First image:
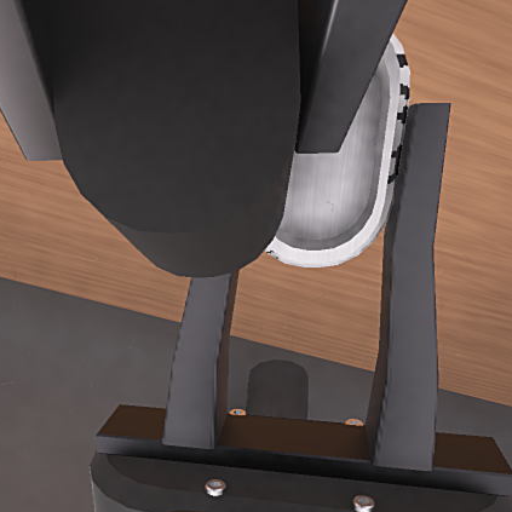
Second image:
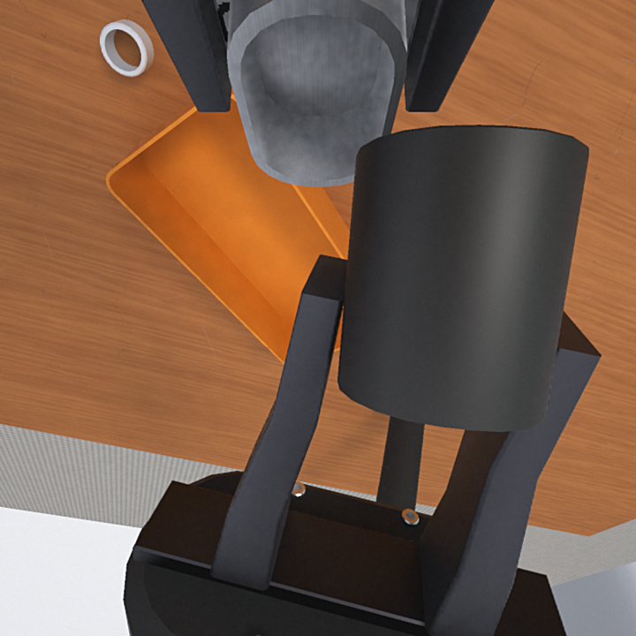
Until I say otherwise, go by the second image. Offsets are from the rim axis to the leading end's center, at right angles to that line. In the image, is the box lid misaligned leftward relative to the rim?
No
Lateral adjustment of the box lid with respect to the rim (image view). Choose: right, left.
Left
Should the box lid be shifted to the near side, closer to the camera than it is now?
Yes
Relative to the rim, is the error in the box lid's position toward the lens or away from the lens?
Away from the lens
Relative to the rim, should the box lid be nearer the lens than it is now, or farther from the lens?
Nearer
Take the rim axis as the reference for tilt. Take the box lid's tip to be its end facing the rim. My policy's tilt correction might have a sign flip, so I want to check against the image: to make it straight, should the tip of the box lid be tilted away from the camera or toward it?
The tip should be tilted away from the camera.
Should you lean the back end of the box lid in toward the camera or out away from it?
toward
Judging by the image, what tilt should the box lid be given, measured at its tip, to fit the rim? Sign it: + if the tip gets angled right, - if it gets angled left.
-8°
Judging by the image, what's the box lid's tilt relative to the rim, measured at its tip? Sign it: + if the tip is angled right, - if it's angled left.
8°
